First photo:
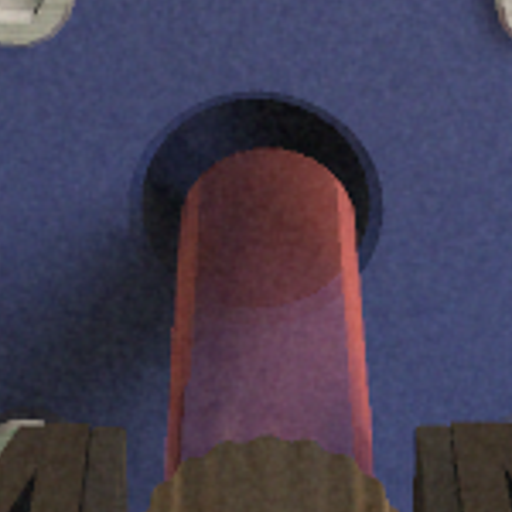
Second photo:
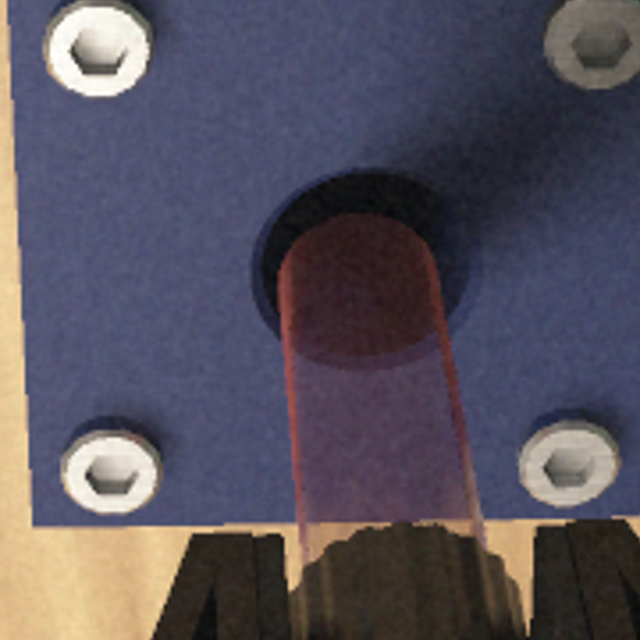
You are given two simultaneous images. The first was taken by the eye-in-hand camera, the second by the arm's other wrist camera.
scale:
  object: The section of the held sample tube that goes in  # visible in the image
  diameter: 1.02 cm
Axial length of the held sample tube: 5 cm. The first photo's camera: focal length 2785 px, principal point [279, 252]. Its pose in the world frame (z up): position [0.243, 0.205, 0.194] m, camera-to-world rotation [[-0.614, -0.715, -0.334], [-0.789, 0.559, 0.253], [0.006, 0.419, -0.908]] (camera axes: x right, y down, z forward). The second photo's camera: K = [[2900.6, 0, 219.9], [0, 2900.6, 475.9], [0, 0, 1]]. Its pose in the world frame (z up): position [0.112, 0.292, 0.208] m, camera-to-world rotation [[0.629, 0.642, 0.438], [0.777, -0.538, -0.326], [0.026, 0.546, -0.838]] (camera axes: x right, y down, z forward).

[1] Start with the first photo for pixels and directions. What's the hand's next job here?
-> It's lined up and straight, so push it straight in.
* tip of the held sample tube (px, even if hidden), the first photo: [267, 222]
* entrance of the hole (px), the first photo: [255, 210]
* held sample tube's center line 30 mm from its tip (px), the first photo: [269, 477]
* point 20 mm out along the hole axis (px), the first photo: [254, 366]
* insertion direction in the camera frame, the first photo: [-0.01, -0.42, 0.91]
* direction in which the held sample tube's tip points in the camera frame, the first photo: [-0.01, -0.42, 0.91]
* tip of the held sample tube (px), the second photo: [357, 277]
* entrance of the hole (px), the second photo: [367, 271]
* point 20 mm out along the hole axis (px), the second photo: [390, 438]
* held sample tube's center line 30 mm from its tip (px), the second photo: [392, 542]
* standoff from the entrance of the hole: 1.2 mm
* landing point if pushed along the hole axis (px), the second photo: [356, 268]
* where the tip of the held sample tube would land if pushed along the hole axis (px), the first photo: [267, 213]

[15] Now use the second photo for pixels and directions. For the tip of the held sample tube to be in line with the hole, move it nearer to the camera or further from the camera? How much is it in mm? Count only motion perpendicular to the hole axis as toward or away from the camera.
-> further, 0.3 mm

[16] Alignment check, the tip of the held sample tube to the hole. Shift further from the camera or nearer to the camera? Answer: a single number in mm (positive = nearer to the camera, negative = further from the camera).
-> -0.3

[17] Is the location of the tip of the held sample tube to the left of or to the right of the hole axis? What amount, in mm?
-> left, 0.7 mm
